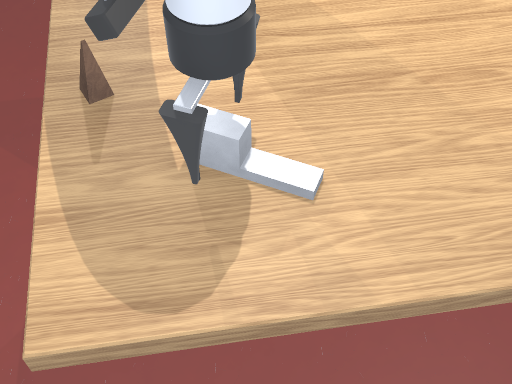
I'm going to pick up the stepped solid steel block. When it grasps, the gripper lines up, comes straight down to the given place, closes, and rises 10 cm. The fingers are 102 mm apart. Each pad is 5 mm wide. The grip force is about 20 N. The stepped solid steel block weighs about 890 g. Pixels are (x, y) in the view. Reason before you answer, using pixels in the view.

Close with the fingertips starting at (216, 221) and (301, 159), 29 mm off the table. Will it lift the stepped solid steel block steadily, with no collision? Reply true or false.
Way in: clear.
Between the pads: nothing. They close 16 mm short of it.
Answer: false
